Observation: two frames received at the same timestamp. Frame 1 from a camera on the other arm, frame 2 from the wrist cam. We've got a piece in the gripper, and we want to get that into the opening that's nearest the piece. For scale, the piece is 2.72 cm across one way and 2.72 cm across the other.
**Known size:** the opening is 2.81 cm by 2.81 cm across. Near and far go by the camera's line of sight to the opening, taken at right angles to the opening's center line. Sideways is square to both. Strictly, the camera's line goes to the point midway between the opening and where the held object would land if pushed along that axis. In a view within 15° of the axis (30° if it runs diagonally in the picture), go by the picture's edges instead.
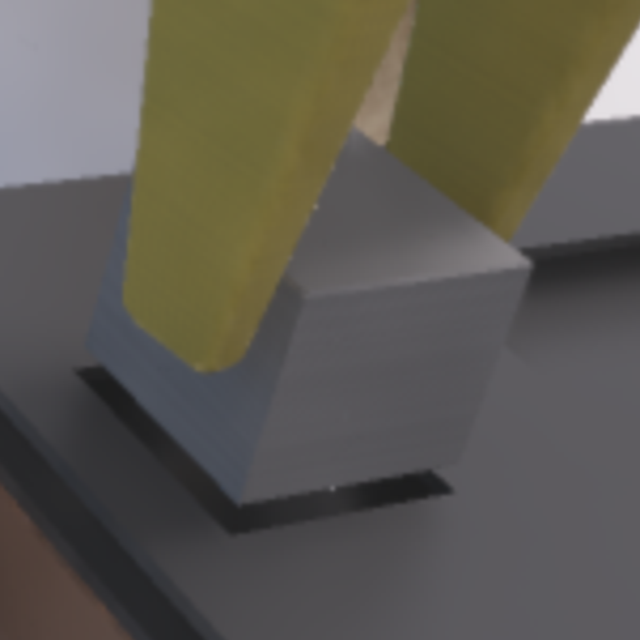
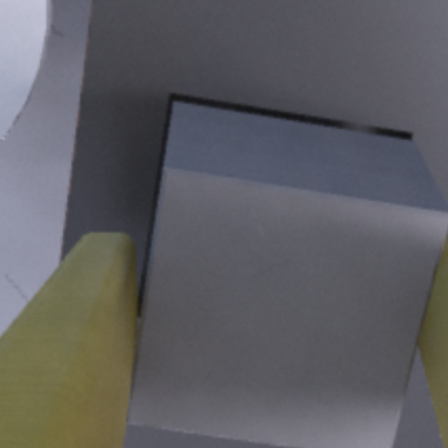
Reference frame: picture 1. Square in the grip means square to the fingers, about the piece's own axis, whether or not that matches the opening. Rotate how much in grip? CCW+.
+9.6°
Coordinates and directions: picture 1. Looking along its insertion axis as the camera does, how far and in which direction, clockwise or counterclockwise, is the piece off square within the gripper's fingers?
It's 9.6° clockwise off square in the fingers.
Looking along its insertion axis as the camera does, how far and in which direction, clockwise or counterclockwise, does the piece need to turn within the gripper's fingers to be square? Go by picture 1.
It needs to turn 9.6° counterclockwise in the fingers.
